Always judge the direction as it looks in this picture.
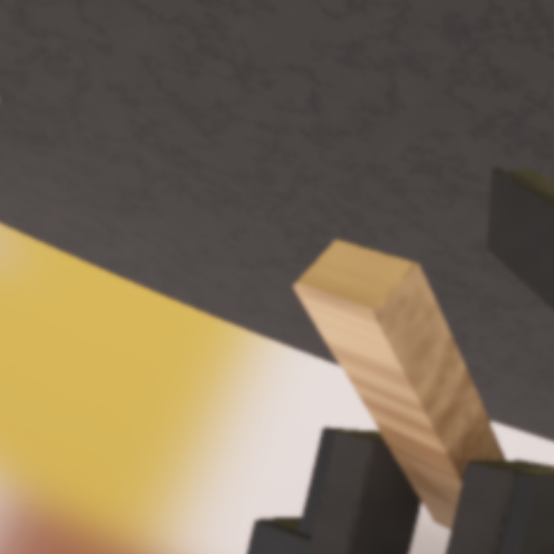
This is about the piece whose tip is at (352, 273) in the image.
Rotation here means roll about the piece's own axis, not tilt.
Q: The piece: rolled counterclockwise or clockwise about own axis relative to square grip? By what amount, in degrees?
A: clockwise, 10.8 degrees
